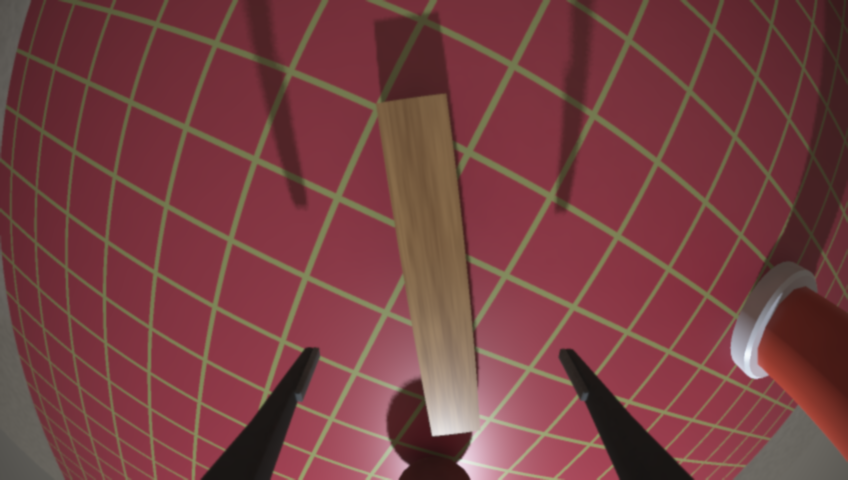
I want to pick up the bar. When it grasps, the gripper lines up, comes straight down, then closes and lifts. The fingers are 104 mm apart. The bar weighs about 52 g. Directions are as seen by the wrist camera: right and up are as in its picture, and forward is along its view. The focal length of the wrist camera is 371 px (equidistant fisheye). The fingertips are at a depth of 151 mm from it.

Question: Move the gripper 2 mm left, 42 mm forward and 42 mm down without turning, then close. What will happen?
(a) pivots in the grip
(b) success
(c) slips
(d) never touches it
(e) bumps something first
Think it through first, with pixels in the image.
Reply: Open fingertips: (341, 400) and (524, 400)
Their height above the table: 6 mm
Way in: clear.
The fingers overlap it by 13 mm from their tips.
Width at the pads: 26 mm
Once gripped, the pads press on it about 5° from head-on.
Weight: about 52 g
Center of mass: (438, 291), 73 mm horizontally from the middle of where it's gripped
The pads can hold that.
Answer: b
